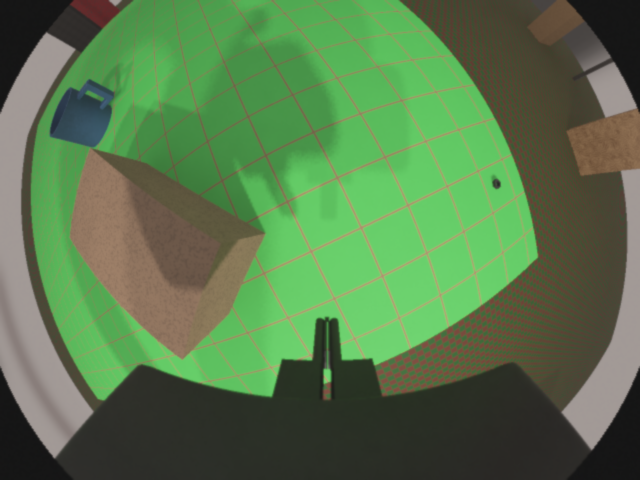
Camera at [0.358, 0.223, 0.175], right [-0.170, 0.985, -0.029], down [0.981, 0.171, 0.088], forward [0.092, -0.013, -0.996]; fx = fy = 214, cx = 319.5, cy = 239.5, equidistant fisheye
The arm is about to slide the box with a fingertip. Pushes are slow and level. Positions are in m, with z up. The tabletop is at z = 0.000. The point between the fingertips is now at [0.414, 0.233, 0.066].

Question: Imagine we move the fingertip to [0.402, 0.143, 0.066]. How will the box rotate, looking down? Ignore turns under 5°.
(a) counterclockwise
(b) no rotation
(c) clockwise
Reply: b
